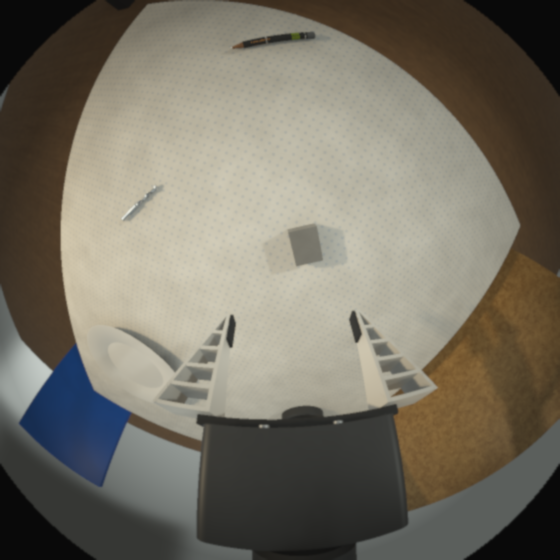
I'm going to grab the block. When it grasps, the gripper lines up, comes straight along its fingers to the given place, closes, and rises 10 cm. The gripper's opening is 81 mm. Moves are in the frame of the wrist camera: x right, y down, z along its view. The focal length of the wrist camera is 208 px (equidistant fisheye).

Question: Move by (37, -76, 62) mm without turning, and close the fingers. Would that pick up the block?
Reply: Yes

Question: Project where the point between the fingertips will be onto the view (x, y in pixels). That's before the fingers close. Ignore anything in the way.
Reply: (325, 230)

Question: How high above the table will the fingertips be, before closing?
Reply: 5 mm

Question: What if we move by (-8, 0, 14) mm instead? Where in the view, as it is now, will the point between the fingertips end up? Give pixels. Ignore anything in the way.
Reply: (280, 314)

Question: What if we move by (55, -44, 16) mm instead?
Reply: (360, 257)

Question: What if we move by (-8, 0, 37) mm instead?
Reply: (280, 310)

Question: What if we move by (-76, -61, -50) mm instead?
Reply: (151, 213)

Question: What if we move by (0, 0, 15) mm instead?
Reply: (292, 314)

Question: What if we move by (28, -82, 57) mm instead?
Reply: (317, 222)

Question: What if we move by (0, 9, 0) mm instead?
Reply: (293, 330)

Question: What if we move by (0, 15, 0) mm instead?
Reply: (293, 338)
